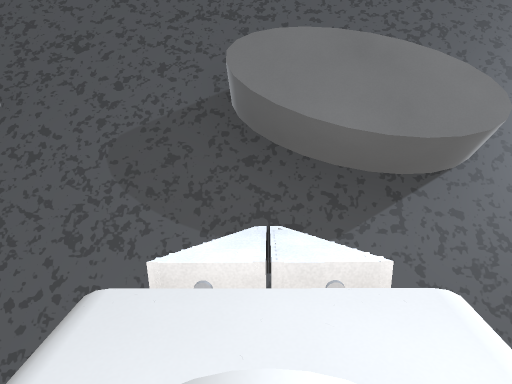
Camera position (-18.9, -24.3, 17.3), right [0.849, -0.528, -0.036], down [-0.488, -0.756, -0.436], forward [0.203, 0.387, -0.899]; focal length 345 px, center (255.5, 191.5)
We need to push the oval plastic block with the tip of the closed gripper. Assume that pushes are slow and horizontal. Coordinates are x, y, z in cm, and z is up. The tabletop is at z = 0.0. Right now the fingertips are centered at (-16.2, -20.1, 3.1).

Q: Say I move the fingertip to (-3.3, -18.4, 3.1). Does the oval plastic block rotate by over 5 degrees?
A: Yes.

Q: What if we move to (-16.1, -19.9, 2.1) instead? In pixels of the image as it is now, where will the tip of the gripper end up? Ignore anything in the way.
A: (268, 235)

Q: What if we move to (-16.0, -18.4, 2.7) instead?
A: (253, 203)
